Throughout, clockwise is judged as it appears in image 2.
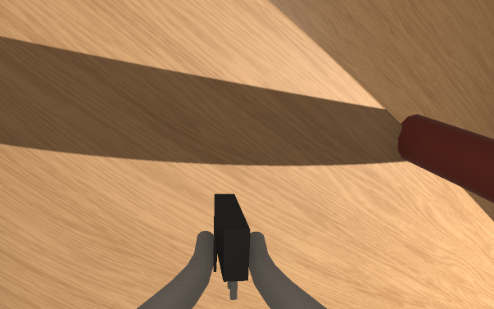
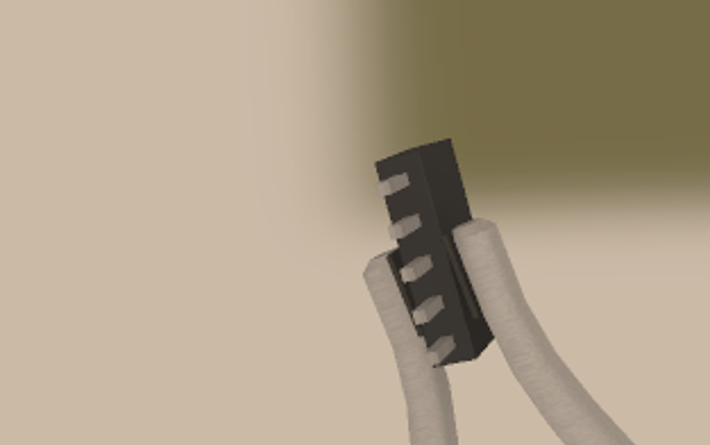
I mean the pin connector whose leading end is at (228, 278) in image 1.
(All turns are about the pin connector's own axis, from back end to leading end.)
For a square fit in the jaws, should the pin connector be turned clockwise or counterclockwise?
counterclockwise
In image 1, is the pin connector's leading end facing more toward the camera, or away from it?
away
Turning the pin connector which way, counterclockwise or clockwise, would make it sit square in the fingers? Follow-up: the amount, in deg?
6.5 degrees counterclockwise
